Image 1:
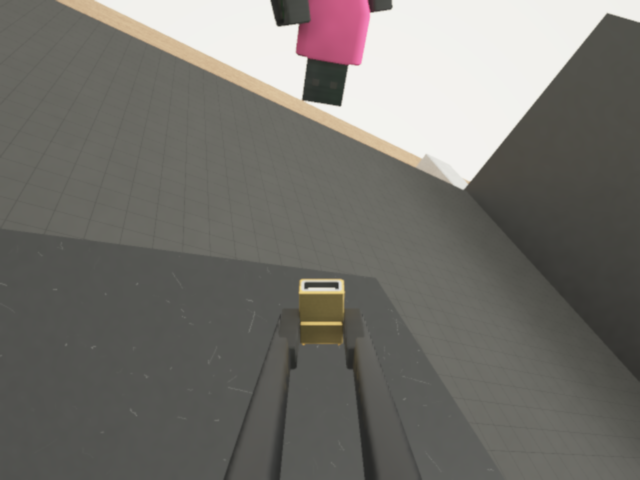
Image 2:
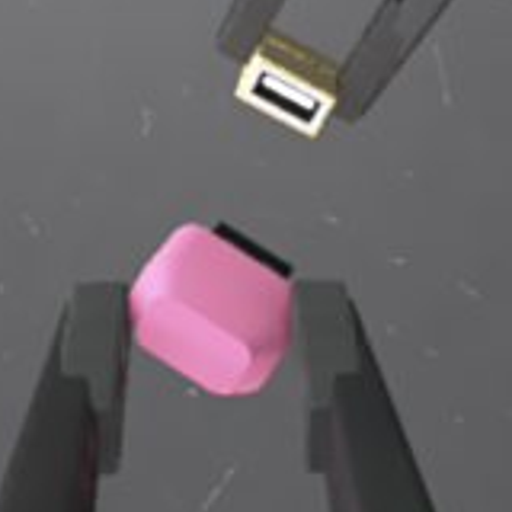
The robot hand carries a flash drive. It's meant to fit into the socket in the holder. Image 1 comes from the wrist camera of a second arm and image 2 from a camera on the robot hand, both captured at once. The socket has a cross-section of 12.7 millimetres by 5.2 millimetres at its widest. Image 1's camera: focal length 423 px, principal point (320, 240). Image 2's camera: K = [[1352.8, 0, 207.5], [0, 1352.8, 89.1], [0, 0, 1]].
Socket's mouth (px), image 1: (321, 285)
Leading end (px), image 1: (321, 102)
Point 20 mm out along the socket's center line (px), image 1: (321, 236)
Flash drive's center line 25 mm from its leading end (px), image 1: (336, 8)
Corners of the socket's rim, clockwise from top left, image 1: (304, 281), (338, 281), (339, 289), (303, 289)
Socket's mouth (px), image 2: (286, 97)
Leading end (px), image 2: (249, 256)
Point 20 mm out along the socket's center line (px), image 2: (279, 133)
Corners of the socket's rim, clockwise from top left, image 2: (262, 69), (323, 102), (309, 126), (248, 92)
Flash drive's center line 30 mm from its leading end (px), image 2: (193, 342)
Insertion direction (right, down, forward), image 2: [0.11, -0.29, 0.95]
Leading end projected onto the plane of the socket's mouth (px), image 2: (278, 112)
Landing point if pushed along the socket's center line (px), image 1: (321, 280)
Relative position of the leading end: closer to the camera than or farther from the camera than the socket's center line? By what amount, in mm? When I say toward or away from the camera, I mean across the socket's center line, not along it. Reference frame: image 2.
Farther, 3.0 mm
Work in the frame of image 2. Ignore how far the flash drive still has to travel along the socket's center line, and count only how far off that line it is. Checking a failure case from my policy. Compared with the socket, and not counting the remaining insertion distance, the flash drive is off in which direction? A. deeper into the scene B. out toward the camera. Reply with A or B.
A
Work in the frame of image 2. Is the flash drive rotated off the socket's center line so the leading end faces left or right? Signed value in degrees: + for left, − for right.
-8
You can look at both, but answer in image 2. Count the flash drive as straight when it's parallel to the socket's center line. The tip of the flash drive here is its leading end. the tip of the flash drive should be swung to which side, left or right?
left
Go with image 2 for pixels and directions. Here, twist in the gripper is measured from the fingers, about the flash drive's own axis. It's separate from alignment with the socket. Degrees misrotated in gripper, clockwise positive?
+30°
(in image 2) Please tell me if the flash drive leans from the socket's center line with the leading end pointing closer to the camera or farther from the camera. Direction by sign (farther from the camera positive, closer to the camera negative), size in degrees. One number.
3
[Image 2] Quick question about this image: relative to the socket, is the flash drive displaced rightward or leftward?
It's displaced leftward.
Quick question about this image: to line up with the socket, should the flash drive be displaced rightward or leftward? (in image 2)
It should be displaced rightward.
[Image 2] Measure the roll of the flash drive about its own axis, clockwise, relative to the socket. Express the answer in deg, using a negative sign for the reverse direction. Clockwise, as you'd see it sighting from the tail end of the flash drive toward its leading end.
1
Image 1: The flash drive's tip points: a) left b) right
a
